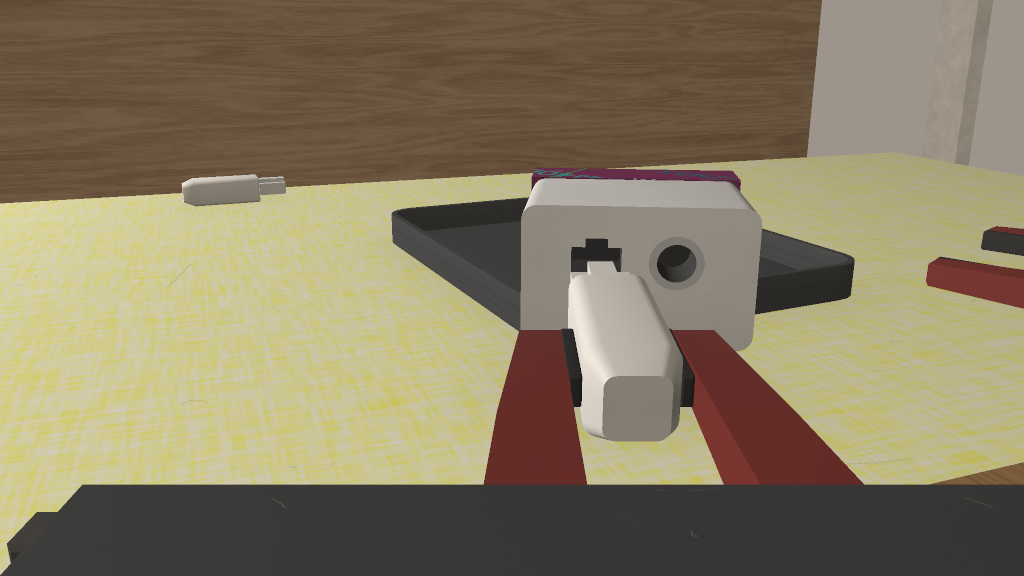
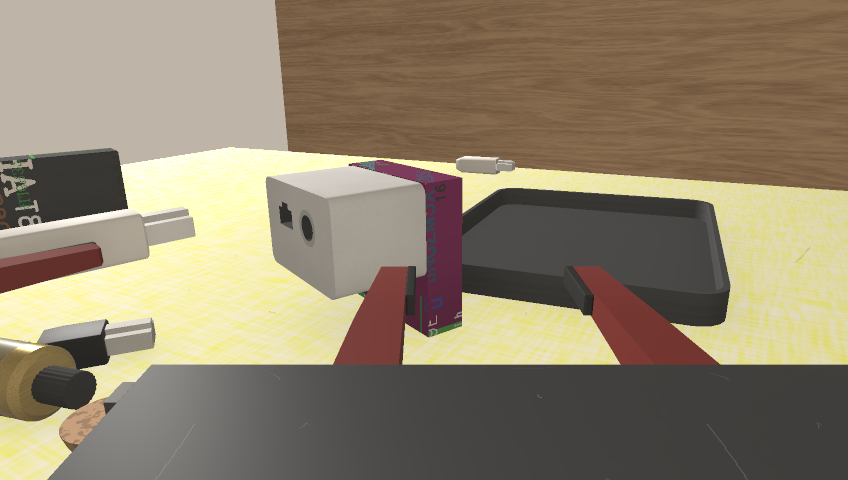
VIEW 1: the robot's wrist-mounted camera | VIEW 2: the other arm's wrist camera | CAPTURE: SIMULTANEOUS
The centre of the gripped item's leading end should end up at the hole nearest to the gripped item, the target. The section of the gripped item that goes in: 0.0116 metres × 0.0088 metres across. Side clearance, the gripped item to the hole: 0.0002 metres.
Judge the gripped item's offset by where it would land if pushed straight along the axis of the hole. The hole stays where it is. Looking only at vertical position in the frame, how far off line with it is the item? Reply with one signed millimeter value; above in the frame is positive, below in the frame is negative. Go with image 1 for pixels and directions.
+3.9 mm
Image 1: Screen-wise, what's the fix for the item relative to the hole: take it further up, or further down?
Take it further down on the screen.
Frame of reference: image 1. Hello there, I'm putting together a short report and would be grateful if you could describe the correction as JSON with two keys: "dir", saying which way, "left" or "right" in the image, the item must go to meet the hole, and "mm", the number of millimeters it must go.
{"dir": "left", "mm": 0.7}
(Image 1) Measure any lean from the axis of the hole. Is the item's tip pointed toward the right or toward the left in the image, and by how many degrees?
Toward the left, 6°
